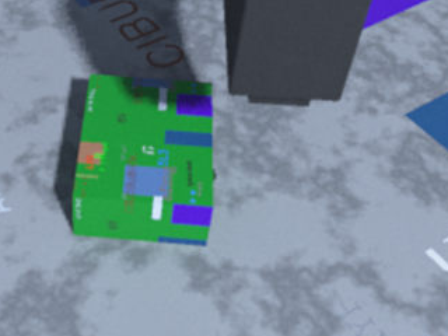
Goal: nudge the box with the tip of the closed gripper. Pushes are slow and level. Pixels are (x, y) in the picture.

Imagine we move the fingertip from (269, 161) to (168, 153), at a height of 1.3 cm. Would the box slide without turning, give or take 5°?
Yes
